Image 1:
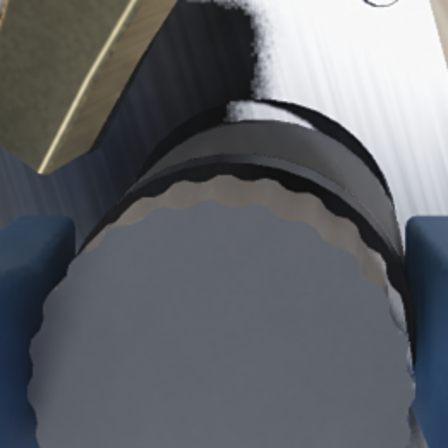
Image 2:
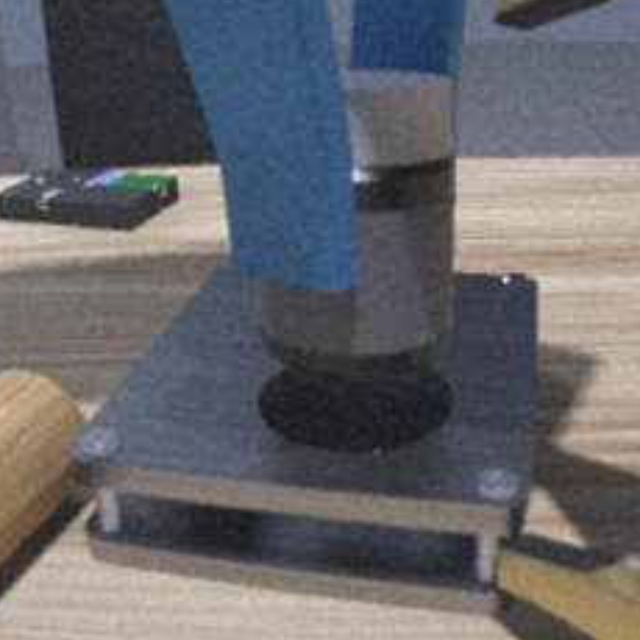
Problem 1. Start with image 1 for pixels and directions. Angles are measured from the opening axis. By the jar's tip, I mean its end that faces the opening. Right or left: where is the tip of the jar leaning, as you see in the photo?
right

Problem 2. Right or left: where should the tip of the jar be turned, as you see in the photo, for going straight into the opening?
left
